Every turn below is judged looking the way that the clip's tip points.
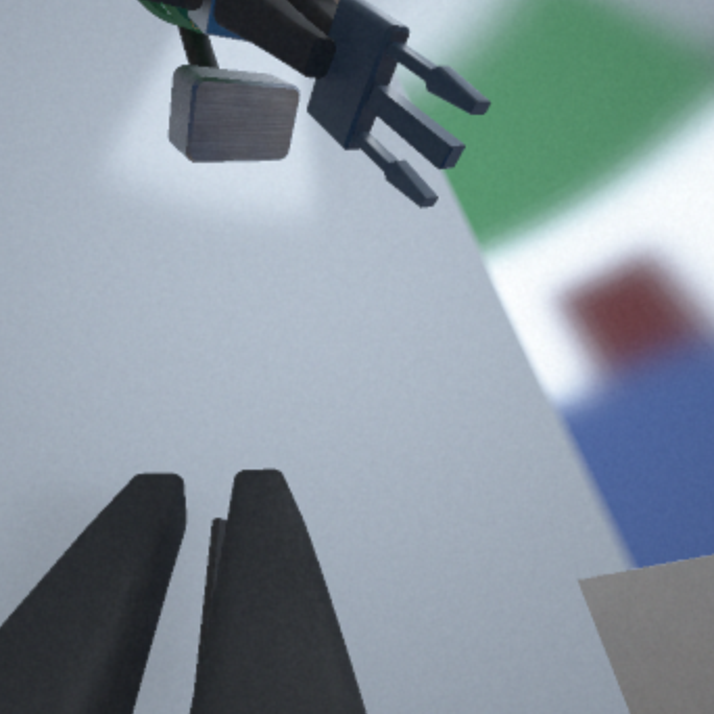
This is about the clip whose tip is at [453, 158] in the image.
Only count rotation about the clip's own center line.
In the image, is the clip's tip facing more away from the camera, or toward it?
toward

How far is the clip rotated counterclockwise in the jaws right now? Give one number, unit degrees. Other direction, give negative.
-4.0
